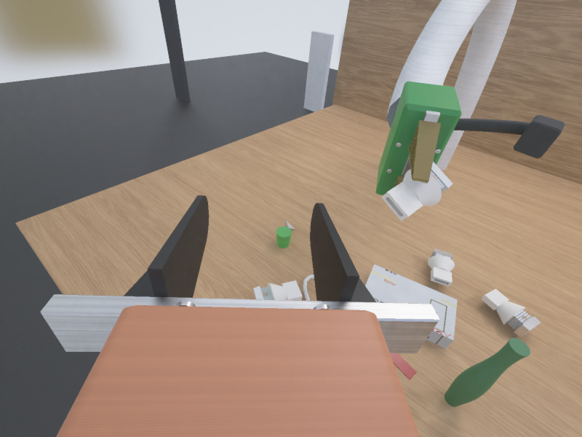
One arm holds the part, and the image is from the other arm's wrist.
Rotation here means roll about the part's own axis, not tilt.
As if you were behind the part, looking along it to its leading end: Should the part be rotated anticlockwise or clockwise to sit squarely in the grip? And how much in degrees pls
22 degrees clockwise
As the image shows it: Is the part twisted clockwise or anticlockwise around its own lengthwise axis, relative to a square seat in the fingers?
Clockwise
